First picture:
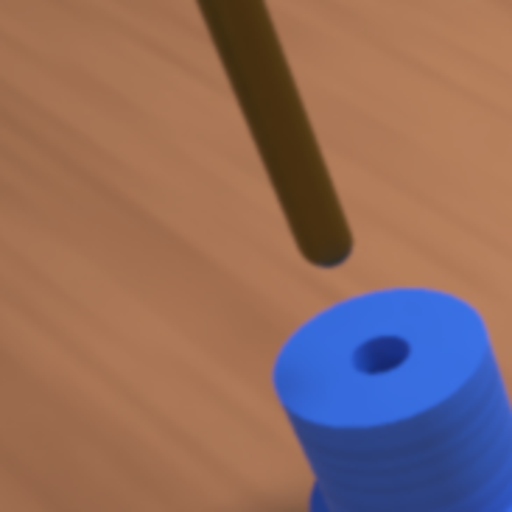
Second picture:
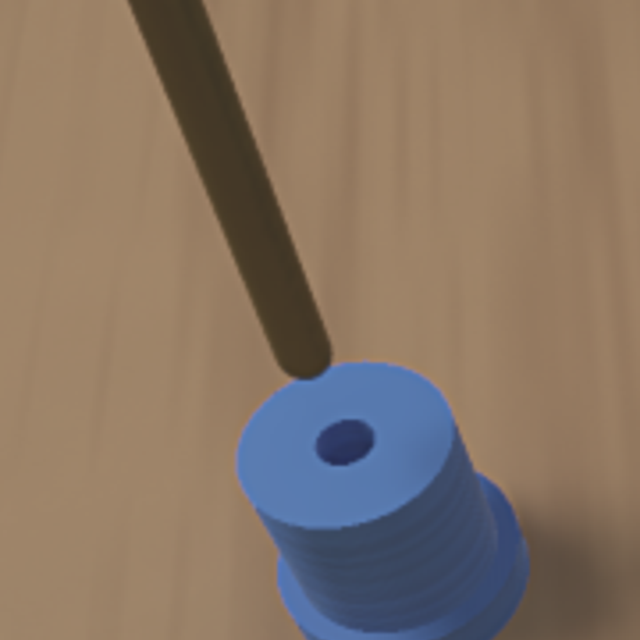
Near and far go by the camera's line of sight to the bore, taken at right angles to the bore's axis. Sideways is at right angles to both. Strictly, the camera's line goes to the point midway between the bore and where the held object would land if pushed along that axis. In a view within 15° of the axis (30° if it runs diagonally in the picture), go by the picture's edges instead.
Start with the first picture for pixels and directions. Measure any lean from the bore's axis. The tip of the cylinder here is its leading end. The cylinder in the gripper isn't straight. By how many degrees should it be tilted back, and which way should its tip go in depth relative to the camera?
5°, tip toward the camera
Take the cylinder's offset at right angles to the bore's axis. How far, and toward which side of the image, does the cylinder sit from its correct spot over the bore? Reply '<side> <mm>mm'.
left 0.9mm
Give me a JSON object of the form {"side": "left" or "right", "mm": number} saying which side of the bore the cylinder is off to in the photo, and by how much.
{"side": "left", "mm": 0.9}
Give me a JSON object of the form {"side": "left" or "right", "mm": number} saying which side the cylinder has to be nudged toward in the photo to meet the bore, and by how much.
{"side": "right", "mm": 0.9}
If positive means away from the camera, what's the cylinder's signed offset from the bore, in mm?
+1.0 mm
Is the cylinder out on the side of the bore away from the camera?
Yes
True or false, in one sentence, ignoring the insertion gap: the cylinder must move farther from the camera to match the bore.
False, it must not move farther from the camera.
